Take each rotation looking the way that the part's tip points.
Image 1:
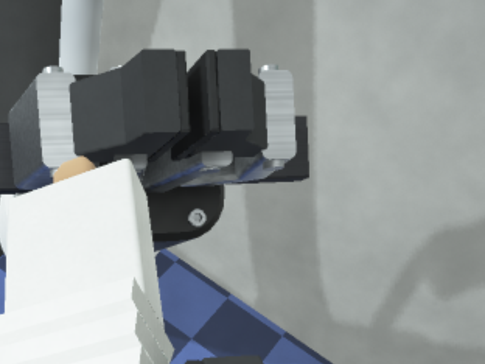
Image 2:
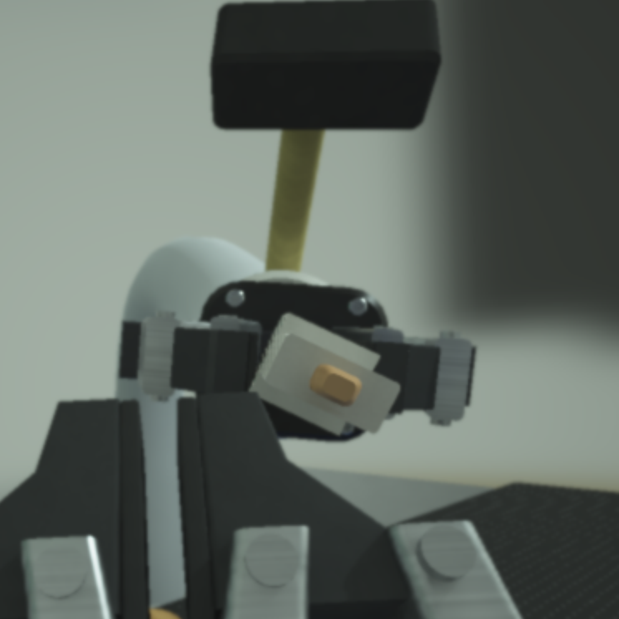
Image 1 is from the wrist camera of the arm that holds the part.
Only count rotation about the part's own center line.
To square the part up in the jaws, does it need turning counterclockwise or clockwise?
clockwise
